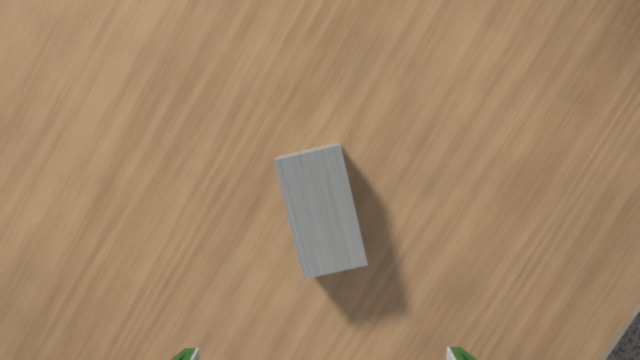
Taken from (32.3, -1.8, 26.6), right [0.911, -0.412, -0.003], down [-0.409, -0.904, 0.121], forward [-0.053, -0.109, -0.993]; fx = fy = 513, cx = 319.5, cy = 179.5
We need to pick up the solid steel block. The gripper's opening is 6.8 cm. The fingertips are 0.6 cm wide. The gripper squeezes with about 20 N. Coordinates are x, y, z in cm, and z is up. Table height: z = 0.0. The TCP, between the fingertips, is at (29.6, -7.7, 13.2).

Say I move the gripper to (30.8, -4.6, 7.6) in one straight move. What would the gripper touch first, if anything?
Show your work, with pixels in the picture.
Path of the gripper's tip: (322, 356) to (315, 203)
Height above the table: 13.2 cm to 7.6 cm
Nothing is in the way.
Answer: Nothing

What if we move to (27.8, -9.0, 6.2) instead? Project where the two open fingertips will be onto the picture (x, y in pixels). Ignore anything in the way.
(213, 323) and (377, 322)
